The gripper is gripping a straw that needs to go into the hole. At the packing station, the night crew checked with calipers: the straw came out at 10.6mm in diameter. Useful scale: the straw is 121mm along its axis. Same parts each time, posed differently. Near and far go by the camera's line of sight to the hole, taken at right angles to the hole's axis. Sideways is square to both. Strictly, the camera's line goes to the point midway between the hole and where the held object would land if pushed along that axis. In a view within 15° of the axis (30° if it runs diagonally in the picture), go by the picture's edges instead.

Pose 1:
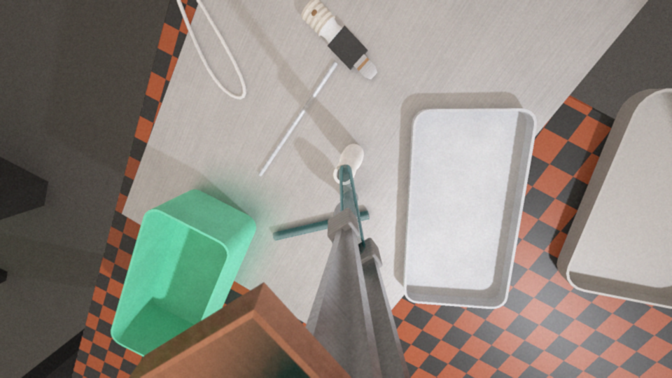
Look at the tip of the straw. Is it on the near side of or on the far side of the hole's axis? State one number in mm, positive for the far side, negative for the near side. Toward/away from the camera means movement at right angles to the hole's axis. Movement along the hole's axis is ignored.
-4
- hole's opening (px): [343, 174]

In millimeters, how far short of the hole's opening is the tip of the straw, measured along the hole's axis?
Hard to tell at this size: probably 0 to 13 mm. A closer look would help.

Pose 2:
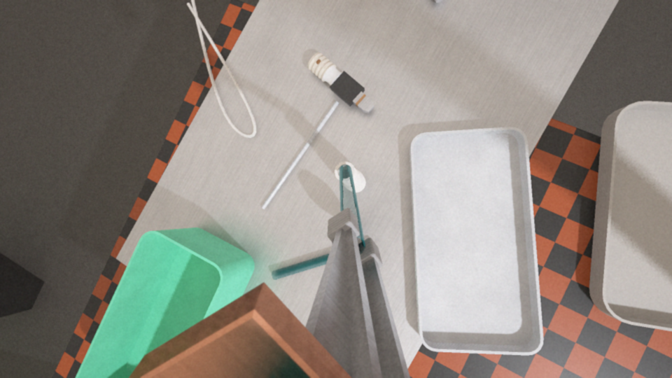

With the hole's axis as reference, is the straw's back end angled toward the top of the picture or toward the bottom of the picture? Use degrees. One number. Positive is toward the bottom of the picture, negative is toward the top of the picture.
+24

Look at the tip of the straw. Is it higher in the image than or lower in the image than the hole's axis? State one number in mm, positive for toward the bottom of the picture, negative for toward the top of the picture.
0

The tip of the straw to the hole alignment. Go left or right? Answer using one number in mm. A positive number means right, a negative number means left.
-2
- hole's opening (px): [344, 171]

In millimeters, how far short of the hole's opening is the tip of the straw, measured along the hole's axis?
Hard to tell from nearly end-on: probably 0 to 19 mm. A side view would help.

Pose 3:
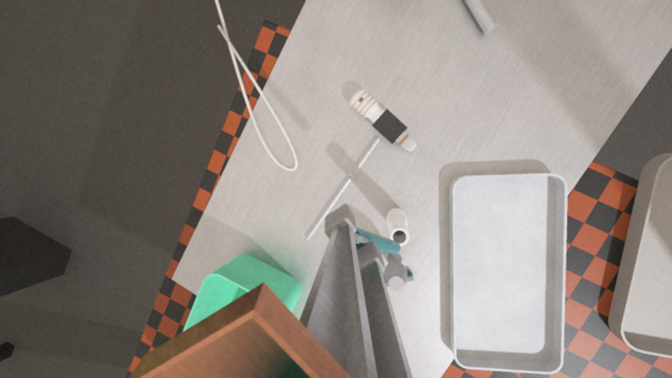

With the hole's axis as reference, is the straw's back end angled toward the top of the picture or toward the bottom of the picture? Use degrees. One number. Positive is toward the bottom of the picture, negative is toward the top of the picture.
-17

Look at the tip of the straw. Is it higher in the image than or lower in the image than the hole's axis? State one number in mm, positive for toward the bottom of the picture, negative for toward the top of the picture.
+1

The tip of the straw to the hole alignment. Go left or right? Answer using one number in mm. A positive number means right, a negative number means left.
+6
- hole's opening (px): [399, 237]

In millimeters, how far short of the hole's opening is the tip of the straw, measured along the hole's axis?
Hard to tell from nearly end-on: probably 14 to 44 mm. A side view would help.

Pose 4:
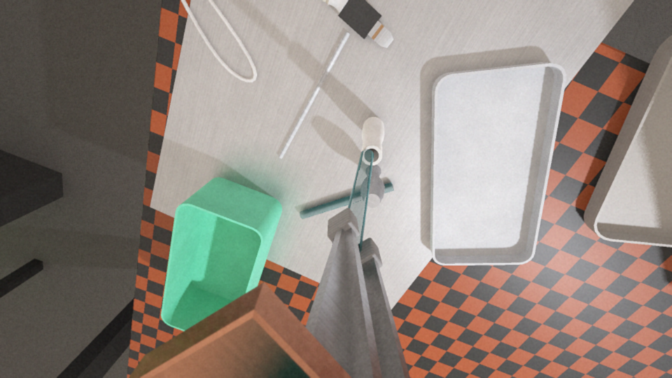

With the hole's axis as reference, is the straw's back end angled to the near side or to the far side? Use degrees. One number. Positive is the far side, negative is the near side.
+1

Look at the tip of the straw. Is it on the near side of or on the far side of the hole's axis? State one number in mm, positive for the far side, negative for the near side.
-2

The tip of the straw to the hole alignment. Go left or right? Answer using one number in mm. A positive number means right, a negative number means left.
+3
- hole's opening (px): [371, 155]

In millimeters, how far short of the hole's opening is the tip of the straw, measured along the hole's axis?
Hard to tell at this size: probably 0 to 18 mm. A closer look would help.

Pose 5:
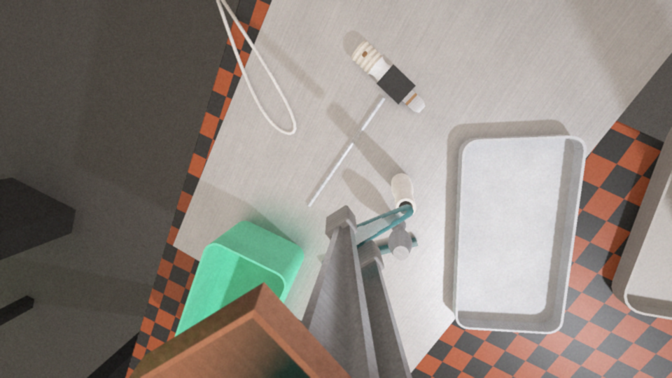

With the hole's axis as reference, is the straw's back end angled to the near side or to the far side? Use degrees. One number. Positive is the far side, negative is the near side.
-14

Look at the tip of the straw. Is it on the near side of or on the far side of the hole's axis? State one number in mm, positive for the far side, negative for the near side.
-2

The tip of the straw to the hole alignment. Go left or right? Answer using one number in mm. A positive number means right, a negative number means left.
0
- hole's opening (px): [405, 207]

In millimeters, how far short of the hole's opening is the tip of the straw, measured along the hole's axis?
Hard to tell at this size: probably 1 to 29 mm. A closer look would help.

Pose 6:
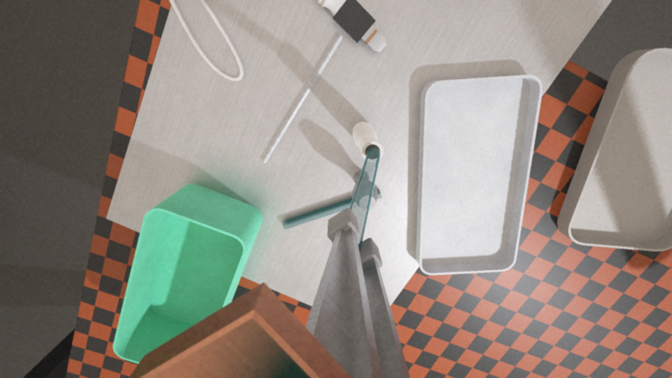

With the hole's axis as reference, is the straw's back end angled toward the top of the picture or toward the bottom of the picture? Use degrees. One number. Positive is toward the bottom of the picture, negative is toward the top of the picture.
+7

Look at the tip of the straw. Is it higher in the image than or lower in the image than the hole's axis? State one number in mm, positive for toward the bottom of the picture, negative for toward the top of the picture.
+1

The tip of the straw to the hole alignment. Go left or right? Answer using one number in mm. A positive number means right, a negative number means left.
-1
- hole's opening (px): [372, 151]

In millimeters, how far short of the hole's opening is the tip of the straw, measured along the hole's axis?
Hard to tell from nearly end-on: probably 0 to 12 mm. A side view would help.

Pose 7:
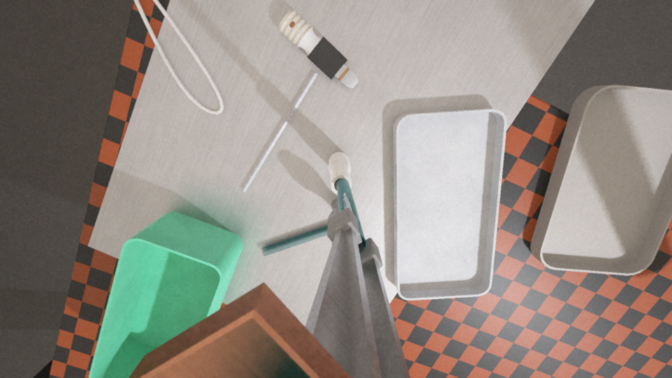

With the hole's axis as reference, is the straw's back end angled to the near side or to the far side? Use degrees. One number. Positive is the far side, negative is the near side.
-3

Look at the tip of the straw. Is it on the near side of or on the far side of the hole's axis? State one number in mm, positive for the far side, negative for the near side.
-1

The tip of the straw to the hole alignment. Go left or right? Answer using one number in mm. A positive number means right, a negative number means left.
-1
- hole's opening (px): [341, 185]

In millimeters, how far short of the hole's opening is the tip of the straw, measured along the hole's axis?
Hard to tell at this size: probably 0 to 13 mm. A closer look would help.

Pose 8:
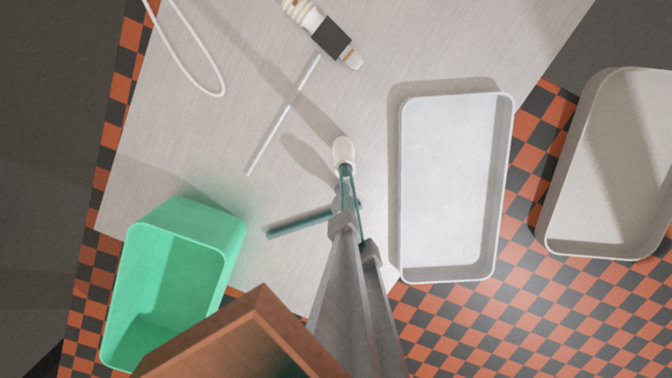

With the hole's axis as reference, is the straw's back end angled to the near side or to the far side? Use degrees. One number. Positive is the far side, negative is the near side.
0

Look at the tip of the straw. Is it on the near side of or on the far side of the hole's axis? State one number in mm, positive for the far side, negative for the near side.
0

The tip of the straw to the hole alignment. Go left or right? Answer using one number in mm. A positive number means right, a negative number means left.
0
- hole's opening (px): [345, 169]

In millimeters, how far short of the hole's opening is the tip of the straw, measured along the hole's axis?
Hard to tell at this size: probably 0 to 13 mm. A closer look would help.
